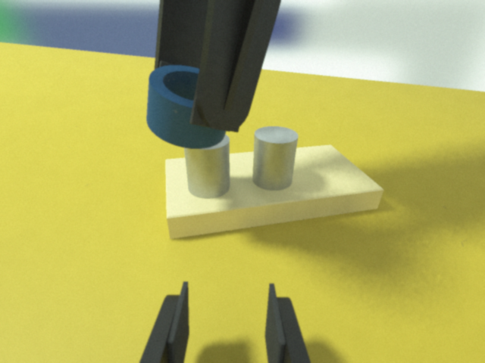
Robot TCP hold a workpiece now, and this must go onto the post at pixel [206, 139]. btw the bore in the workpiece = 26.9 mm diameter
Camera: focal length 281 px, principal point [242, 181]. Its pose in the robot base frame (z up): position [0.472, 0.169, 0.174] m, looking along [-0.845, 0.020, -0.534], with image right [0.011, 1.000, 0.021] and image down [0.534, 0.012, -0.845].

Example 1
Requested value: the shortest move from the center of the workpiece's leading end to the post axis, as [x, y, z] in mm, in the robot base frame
[-14.2, 7.4, 0.0]

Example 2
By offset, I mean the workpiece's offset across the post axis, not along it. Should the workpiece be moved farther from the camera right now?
Yes

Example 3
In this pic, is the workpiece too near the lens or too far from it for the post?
Too near

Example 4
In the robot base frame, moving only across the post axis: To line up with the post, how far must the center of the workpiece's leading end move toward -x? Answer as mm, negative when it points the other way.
14.2

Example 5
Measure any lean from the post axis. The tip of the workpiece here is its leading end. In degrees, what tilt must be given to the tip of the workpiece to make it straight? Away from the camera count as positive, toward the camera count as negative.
-13°

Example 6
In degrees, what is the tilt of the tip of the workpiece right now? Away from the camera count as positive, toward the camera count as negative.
+13°

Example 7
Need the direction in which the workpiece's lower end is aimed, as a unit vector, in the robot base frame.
[-0.18, -0.25, -0.95]

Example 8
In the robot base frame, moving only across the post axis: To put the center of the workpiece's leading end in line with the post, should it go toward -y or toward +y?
+y

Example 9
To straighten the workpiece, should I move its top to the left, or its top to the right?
Top to the left

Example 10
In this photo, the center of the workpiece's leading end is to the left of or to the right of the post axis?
left

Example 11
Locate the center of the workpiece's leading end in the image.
[187, 124]

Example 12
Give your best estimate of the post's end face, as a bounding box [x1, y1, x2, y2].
[183, 130, 229, 149]

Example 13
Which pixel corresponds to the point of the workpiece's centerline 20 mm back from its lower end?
[194, 86]

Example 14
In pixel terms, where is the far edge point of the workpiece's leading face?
[188, 104]

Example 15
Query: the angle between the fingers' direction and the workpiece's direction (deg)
30°

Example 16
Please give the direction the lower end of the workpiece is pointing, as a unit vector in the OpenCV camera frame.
[-0.28, 0.70, 0.66]

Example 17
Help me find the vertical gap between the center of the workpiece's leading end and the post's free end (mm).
14.0 mm

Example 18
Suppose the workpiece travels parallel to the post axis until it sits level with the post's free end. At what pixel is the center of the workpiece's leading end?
[189, 150]

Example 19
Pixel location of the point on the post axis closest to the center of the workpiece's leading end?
[205, 115]

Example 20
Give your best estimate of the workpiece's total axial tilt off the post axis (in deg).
18°
